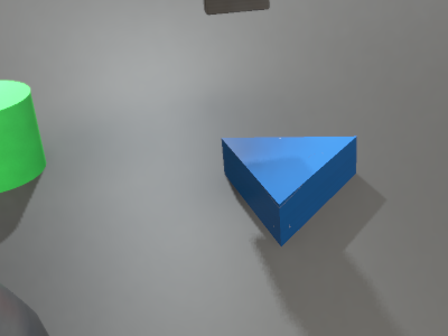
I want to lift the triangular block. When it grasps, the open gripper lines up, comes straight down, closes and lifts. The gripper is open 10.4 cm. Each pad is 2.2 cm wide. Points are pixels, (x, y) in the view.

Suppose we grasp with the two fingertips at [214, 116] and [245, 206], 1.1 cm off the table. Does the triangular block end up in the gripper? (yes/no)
no
